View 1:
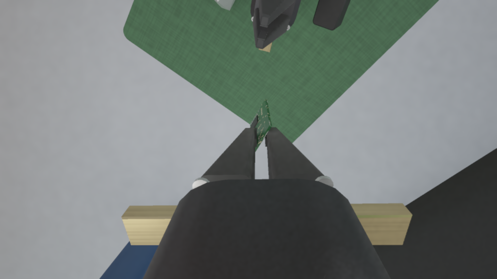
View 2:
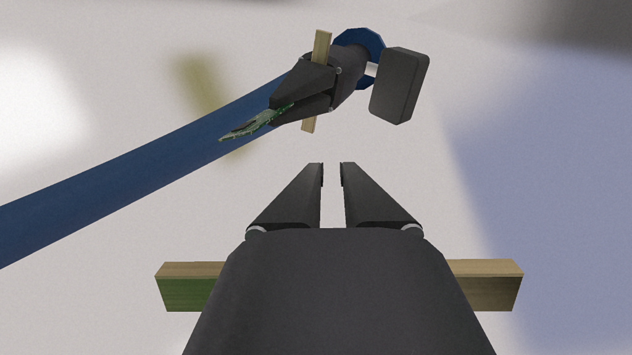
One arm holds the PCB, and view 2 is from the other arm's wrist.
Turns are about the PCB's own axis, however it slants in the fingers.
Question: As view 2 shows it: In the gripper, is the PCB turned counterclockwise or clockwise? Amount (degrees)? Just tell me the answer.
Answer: counterclockwise, 31°
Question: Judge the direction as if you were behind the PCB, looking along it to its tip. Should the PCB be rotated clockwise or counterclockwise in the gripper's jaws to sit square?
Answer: counterclockwise
